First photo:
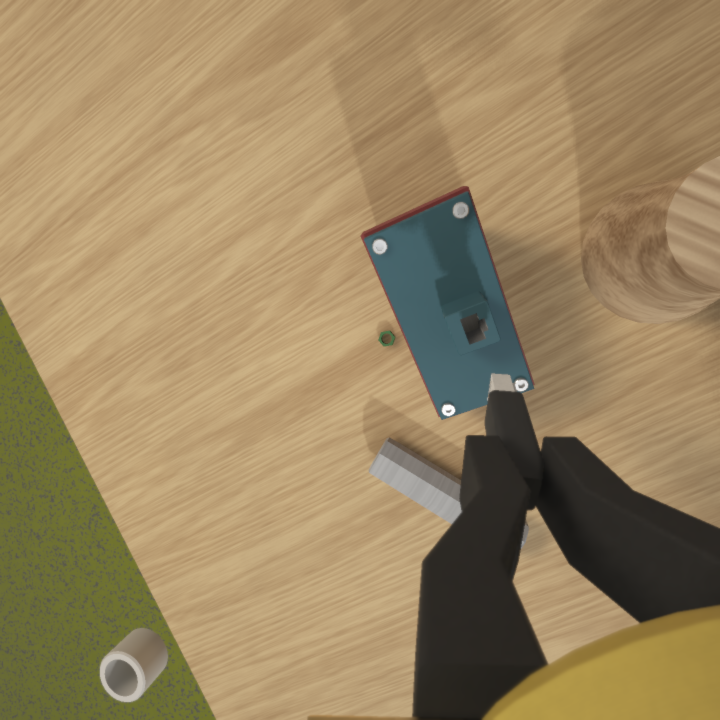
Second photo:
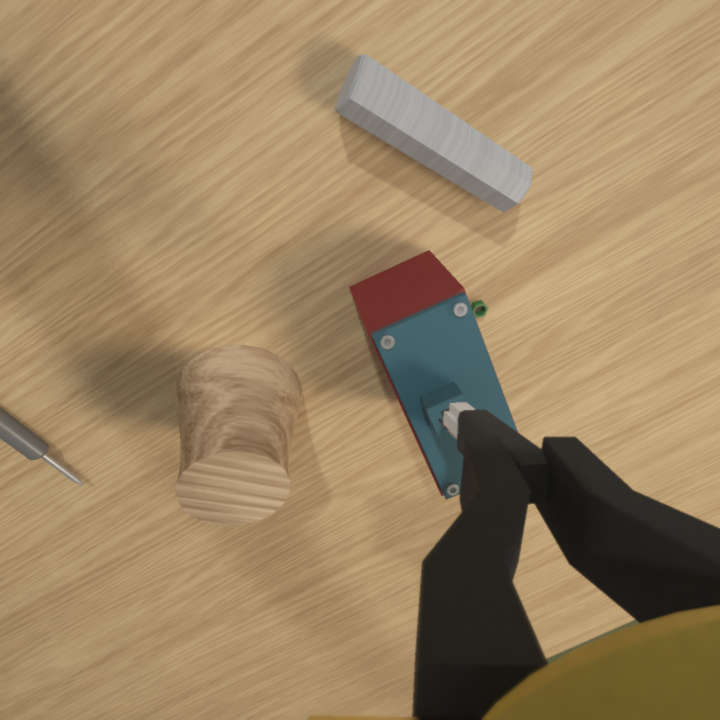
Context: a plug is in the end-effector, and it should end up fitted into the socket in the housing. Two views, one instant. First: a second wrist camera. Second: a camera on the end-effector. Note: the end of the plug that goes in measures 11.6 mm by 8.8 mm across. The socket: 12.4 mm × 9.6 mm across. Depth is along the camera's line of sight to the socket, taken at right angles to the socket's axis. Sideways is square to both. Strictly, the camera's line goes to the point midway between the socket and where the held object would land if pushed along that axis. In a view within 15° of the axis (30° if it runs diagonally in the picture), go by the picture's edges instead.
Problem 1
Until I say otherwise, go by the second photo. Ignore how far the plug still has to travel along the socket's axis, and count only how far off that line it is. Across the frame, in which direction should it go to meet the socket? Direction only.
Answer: right
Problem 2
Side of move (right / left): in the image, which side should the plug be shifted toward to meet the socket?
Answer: Right
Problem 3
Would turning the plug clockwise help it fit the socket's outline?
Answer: No.
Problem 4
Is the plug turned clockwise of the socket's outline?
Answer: Yes.
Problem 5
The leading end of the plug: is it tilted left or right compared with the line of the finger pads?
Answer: left
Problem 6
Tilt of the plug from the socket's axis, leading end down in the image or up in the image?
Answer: down
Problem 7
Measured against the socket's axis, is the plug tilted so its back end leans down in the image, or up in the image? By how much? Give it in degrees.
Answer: 5 degrees up
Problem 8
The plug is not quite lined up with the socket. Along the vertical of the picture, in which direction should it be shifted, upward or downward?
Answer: Downward
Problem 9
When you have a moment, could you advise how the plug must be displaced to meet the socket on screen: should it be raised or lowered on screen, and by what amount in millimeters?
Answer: Lowered, 13.6 mm
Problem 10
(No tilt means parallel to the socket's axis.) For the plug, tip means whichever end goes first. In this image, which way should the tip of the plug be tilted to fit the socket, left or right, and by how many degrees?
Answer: Right, 5 degrees
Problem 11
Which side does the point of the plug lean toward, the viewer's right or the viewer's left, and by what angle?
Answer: The viewer's left, 5°
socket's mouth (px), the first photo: [473, 329]
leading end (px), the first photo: [498, 387]
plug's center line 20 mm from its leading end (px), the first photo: [505, 417]
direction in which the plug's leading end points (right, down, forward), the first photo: [0.17, -0.45, 0.88]
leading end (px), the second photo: [457, 416]
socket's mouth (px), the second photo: [452, 419]
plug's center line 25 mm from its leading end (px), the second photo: [484, 441]
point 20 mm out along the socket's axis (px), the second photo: [464, 439]
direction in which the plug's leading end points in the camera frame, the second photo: [-0.14, -0.19, 0.97]
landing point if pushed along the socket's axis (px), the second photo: [440, 392]
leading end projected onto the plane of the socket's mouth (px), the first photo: [484, 359]
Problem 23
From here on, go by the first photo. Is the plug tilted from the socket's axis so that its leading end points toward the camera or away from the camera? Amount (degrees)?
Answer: 2 degrees toward
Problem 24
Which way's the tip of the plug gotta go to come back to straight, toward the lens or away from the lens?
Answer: Away
